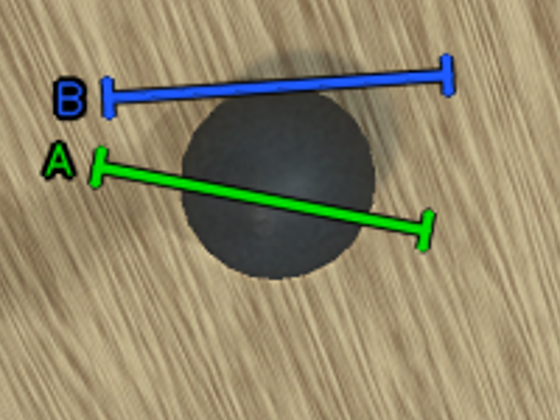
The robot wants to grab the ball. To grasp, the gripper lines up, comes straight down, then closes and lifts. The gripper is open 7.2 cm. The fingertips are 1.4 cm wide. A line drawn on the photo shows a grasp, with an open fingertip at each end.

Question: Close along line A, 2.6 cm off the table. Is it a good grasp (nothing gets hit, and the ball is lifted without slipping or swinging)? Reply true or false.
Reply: true
